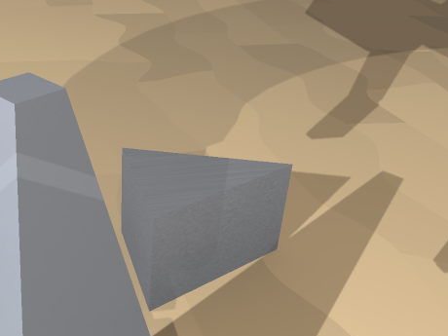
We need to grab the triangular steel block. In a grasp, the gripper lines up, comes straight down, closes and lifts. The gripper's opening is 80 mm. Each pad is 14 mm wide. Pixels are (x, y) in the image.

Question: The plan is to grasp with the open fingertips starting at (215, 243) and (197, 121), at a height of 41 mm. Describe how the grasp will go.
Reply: The fingers miss it, and close on air.
